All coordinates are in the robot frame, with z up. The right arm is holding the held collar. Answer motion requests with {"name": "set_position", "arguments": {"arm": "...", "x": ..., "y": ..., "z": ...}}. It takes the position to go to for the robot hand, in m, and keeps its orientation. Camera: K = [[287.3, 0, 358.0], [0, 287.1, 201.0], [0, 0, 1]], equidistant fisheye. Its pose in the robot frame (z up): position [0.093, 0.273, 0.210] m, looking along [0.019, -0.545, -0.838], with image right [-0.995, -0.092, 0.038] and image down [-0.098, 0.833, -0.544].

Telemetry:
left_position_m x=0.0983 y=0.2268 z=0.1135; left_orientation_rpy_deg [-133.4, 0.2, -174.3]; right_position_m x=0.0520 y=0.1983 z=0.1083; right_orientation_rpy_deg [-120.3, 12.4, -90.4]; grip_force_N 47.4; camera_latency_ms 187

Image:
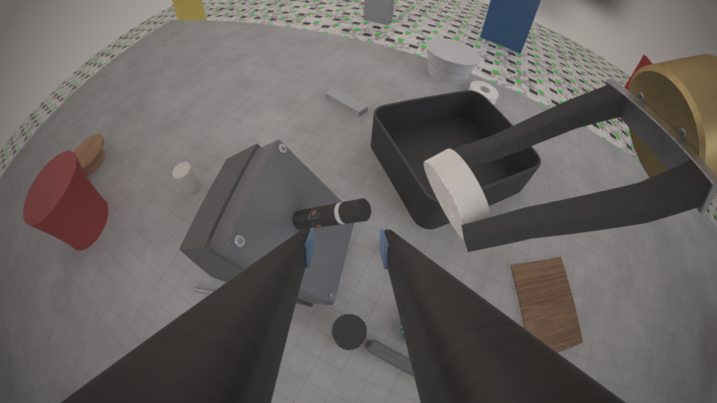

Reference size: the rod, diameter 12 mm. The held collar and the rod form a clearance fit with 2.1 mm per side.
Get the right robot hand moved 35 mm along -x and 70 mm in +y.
{"name": "set_position", "arguments": {"arm": "right", "x": 0.0170, "y": 0.2683, "z": 0.1083}}
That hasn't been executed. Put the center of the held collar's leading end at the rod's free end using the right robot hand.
{"name": "set_position", "arguments": {"arm": "right", "x": 0.0871, "y": 0.1938, "z": 0.0878}}
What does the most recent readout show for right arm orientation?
[-120.3, 12.4, -90.4]
